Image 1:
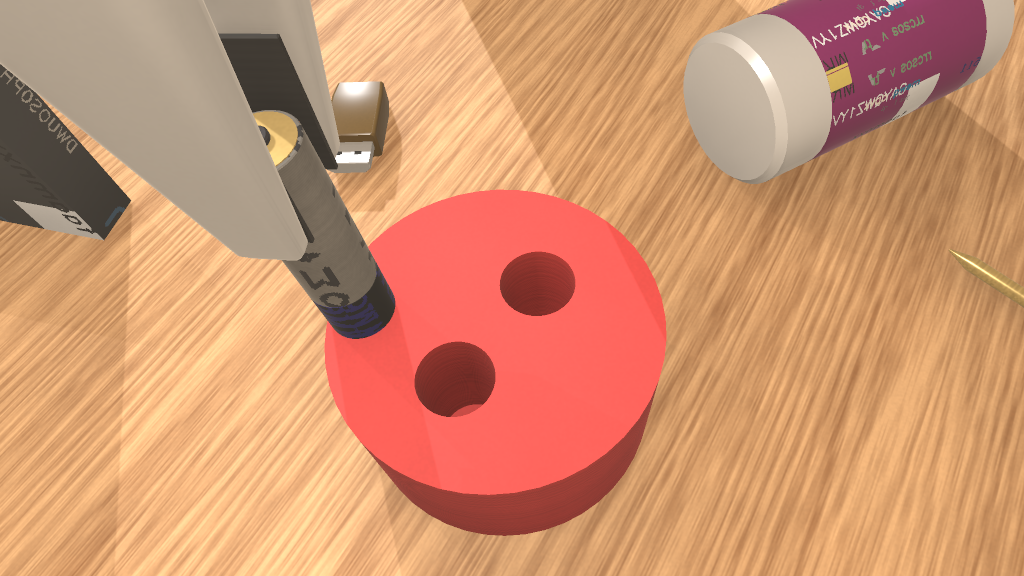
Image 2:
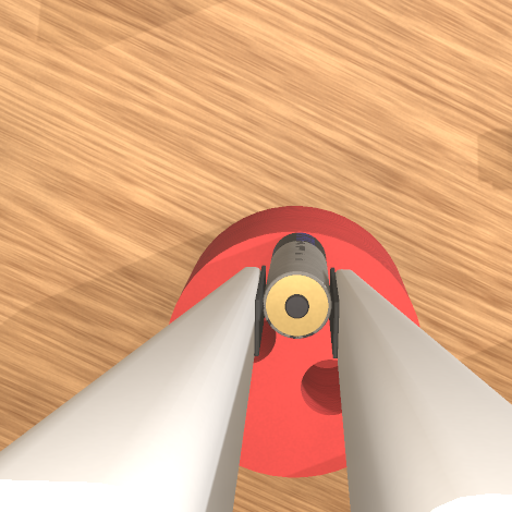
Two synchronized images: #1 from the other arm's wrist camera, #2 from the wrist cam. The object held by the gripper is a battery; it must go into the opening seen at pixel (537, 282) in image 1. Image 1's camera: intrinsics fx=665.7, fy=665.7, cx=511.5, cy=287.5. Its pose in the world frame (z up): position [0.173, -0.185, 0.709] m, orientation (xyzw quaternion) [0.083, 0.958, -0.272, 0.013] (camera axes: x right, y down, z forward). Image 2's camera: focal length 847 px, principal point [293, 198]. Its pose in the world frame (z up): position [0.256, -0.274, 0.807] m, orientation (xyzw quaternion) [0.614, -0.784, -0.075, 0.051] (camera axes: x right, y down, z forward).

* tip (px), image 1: [362, 309]
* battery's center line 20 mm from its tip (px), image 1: [328, 256]
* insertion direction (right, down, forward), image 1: [0.07, 0.52, 0.85]
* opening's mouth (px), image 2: [330, 387]
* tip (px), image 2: [298, 258]
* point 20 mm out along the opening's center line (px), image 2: [332, 419]
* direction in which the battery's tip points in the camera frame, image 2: [0.01, -0.12, 0.99]
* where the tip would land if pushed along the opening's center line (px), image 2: [298, 258]
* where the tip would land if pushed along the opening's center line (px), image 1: [363, 310]
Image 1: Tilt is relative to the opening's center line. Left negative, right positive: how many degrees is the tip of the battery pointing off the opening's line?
3°
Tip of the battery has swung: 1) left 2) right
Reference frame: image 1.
2
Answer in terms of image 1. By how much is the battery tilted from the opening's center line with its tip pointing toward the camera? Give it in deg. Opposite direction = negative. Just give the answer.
1
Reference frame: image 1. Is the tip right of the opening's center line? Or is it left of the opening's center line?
left
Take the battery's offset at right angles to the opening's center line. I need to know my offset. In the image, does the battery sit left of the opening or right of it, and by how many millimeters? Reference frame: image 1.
Left of it, 36.9 mm
